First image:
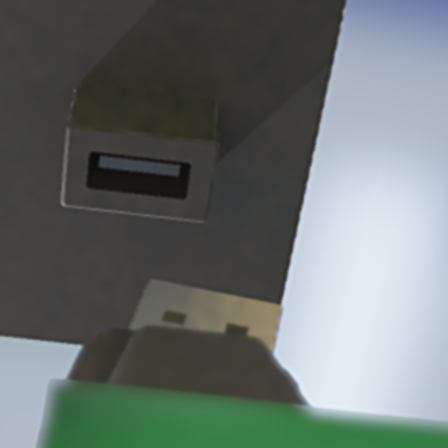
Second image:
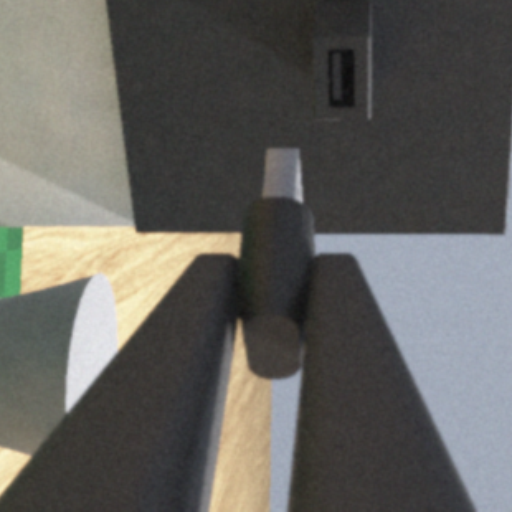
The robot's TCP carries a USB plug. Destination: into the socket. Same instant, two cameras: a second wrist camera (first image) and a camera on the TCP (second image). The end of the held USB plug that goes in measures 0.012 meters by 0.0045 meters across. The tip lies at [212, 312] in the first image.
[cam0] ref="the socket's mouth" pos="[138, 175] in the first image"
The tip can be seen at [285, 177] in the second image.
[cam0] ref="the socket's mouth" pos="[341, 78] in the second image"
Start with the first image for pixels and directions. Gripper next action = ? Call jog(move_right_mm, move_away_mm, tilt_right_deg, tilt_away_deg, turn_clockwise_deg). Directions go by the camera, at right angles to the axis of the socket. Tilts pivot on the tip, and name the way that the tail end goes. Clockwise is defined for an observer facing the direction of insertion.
jog(-8.0, 5.9, 10, 0, 0)

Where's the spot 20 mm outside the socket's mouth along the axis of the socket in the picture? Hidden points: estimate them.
[131, 253]

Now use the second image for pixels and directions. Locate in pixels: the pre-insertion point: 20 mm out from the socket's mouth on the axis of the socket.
[337, 138]

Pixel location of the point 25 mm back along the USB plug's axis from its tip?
[274, 318]

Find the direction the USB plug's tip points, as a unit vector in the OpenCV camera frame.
[-0.02, -0.61, 0.79]

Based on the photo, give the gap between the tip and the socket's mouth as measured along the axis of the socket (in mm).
41.8 mm

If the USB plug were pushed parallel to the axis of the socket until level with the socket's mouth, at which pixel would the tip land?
[304, 43]

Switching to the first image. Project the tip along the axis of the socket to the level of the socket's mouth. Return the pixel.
[206, 130]

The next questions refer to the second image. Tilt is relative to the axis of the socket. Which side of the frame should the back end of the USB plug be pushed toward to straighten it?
Left

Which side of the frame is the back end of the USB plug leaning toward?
Right

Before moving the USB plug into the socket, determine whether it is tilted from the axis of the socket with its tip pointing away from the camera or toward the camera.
Toward

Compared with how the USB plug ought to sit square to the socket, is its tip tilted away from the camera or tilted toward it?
Toward it

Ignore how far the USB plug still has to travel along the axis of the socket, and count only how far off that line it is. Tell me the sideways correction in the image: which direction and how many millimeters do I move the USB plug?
Right, 7.4 mm

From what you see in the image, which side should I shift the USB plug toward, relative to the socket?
The right
